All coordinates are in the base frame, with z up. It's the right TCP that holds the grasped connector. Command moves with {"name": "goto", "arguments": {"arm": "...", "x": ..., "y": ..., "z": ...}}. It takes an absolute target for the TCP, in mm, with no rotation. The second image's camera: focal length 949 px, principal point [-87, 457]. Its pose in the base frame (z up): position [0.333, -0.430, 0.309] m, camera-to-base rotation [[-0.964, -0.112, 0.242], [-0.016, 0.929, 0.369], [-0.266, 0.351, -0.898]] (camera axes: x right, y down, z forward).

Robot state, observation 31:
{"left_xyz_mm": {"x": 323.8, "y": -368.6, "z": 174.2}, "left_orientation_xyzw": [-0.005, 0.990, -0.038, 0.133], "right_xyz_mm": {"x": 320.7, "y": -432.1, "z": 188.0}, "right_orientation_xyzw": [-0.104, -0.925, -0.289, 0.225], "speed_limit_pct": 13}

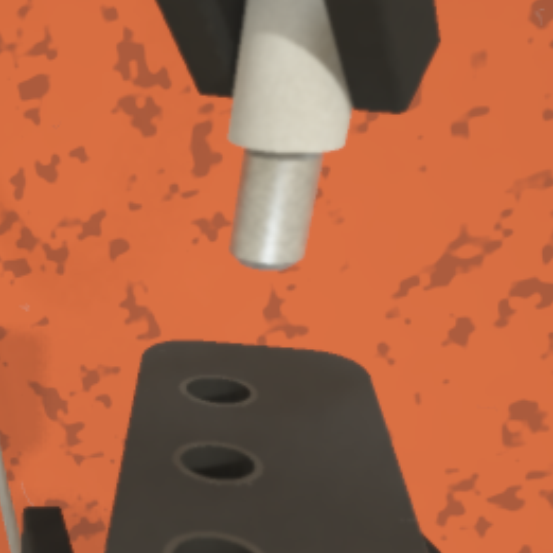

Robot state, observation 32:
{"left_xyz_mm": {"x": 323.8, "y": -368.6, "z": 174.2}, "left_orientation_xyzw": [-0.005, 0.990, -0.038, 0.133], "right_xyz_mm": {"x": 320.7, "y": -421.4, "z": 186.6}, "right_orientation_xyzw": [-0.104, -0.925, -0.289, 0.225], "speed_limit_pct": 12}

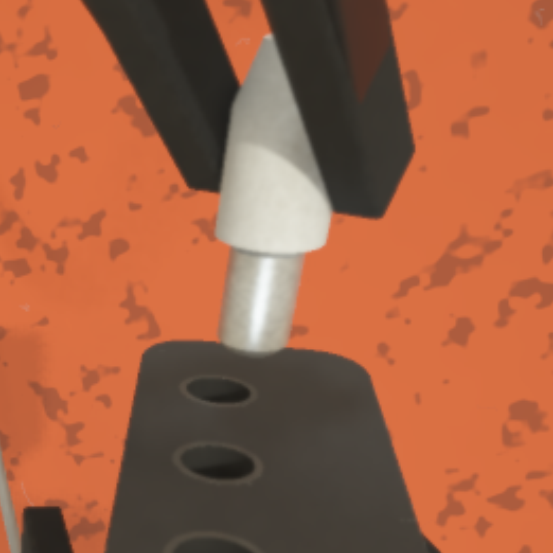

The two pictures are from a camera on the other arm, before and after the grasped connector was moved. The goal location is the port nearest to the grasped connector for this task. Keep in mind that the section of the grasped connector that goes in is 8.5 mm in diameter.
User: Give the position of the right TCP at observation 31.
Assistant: {"x": 320.7, "y": -432.1, "z": 188.0}
